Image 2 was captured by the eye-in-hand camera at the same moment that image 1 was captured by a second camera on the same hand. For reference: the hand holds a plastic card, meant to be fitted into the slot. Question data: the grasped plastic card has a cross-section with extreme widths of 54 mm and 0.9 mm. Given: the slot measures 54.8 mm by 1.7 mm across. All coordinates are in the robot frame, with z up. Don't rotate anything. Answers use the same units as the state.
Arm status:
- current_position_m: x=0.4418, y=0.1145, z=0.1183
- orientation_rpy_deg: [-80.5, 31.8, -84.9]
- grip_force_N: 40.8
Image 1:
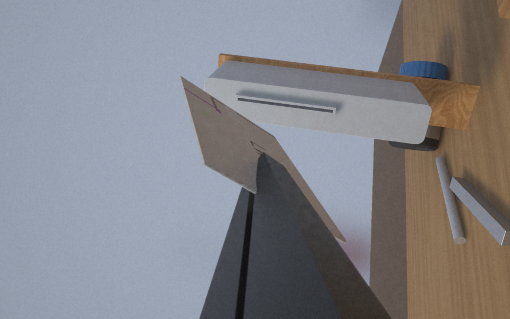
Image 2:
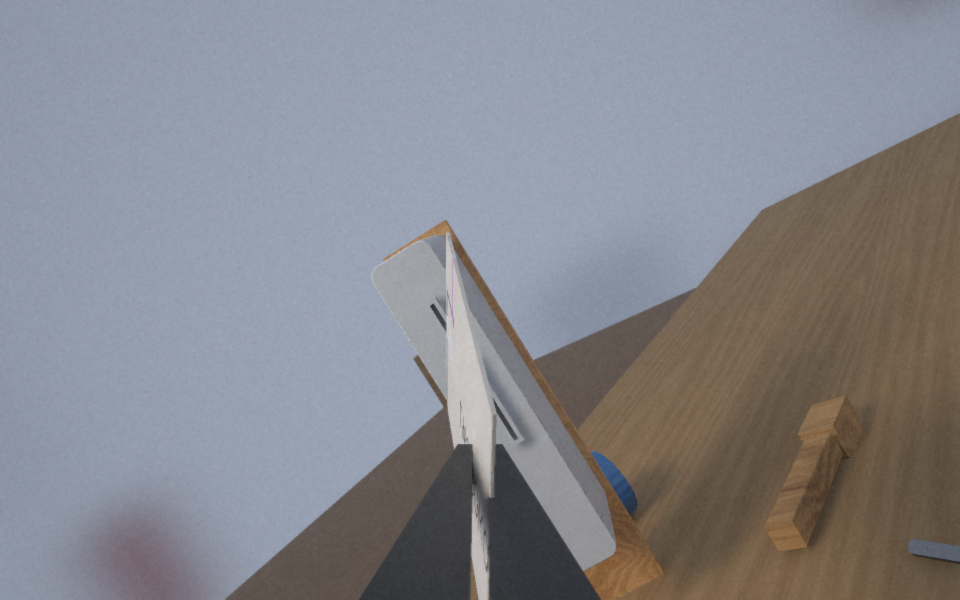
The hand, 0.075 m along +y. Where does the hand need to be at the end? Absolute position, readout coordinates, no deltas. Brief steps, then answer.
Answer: Now at x=0.4418, y=0.1145, z=0.1183
Move by x=0.0000, y=0.0750, z=0.0000
x: 0.4418 + 0.0000 = 0.4418
y: 0.1145 + 0.0750 = 0.1895
z: 0.1183 + 0.0000 = 0.1183
=> x=0.4418, y=0.1895, z=0.1183
